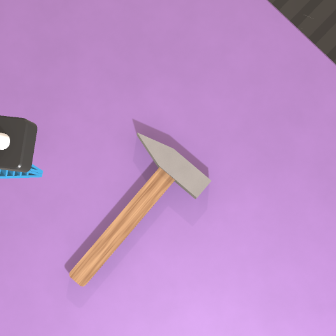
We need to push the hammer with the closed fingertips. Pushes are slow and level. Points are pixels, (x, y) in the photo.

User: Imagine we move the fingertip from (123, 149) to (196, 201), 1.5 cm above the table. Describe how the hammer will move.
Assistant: It slides, and turns counterclockwise by about 50° (seen from above).
